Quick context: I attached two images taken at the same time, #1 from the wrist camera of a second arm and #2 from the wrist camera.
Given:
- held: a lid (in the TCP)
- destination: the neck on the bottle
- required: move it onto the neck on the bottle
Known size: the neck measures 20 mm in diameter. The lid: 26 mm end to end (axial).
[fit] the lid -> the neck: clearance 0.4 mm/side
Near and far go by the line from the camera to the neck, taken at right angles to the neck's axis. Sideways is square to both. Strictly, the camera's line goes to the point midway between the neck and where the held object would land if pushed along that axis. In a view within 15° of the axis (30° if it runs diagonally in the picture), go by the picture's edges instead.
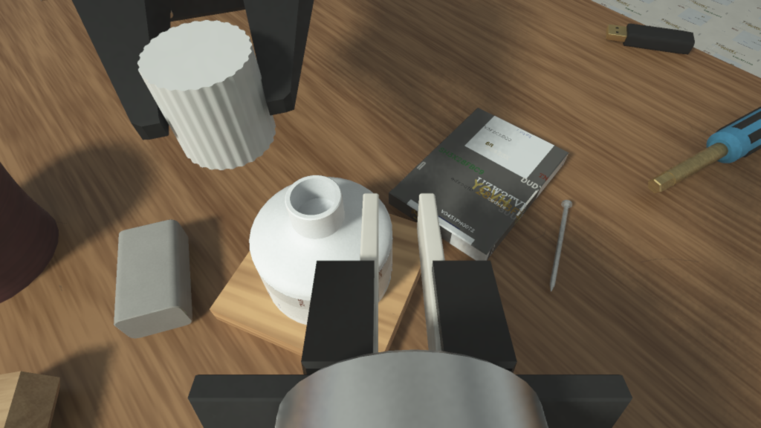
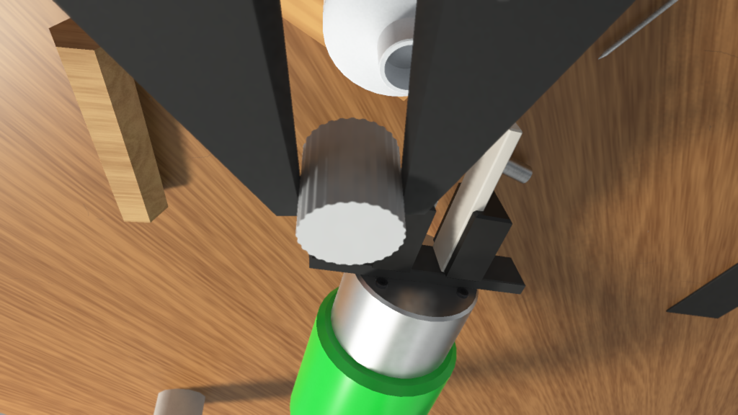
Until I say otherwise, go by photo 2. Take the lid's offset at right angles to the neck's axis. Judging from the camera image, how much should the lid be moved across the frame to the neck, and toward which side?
18.8 mm toward the right

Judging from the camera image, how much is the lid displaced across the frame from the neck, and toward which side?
18.8 mm toward the left

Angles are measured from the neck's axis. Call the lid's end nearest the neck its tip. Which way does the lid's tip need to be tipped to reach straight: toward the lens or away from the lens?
Away from the lens, by 2°.

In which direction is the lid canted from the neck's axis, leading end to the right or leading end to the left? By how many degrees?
Right, 1 degree

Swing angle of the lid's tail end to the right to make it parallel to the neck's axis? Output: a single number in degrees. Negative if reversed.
1
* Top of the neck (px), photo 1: x=313, y=196
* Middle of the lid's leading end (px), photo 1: x=229, y=134
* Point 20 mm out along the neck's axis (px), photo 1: x=304, y=156
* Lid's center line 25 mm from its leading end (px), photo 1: x=197, y=58
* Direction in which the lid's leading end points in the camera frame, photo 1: [0.02, 0.56, 0.83]
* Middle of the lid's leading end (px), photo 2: x=351, y=153
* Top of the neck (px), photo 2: x=410, y=68
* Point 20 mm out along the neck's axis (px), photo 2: x=416, y=109
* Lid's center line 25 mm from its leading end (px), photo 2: x=351, y=231
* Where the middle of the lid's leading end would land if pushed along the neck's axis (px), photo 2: x=350, y=72
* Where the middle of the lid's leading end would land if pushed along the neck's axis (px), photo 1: x=260, y=211
